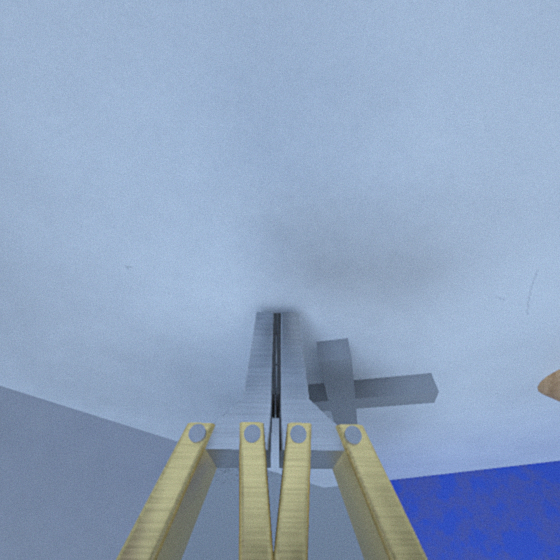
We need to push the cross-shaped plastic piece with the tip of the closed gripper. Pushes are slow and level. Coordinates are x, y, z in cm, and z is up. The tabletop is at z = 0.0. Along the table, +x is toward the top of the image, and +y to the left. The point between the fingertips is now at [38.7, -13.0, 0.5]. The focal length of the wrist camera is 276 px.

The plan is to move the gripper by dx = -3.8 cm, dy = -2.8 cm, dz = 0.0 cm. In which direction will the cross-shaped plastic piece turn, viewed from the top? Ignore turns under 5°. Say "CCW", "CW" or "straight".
CW

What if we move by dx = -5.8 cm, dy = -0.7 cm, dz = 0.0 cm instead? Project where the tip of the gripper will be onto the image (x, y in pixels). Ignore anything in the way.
[290, 387]

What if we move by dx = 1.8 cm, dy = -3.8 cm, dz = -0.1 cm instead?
[376, 300]
